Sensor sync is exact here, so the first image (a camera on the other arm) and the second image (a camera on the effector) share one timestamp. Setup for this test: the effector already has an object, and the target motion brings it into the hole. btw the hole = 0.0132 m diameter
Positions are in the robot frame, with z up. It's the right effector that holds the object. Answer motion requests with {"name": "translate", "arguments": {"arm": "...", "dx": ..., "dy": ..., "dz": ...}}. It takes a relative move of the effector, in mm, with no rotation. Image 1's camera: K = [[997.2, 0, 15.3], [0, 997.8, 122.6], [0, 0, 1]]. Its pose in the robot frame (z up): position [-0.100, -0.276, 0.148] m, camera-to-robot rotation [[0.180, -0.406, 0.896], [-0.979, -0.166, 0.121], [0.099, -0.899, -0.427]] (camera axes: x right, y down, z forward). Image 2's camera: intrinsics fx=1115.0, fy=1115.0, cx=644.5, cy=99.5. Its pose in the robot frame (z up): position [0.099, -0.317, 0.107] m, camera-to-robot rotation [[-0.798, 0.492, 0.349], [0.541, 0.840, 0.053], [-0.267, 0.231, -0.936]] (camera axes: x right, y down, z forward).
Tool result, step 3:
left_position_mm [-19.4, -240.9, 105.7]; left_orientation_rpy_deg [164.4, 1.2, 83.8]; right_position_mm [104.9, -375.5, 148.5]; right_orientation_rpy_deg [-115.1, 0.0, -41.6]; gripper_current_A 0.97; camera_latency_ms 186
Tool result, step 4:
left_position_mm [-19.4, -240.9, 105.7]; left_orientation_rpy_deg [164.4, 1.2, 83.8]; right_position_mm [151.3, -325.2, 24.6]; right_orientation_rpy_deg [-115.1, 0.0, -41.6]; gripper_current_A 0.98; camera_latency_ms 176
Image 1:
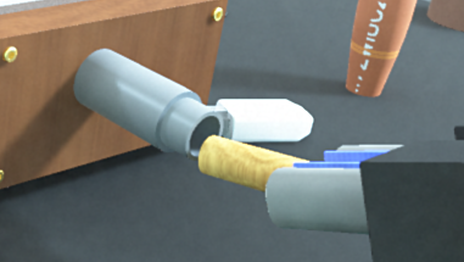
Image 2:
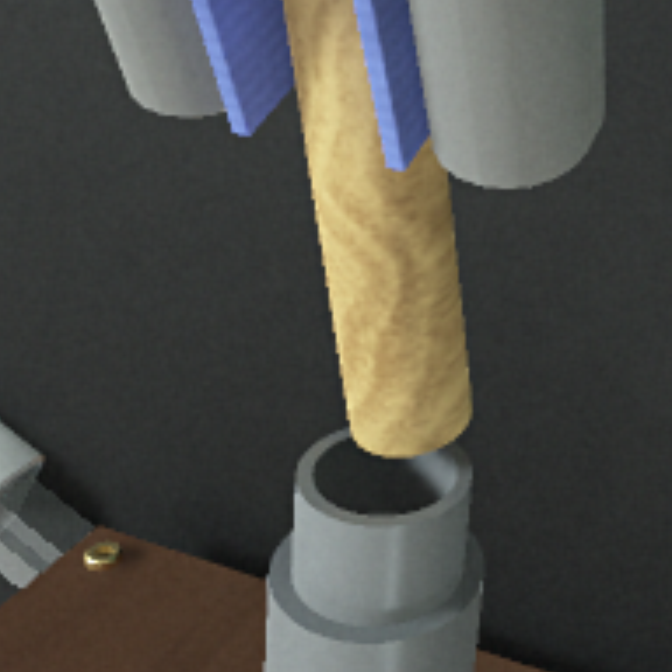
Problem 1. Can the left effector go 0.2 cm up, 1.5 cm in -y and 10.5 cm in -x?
{"name": "translate", "arguments": {"arm": "left", "dx": -105.0, "dy": -15.0, "dz": 2.0}}
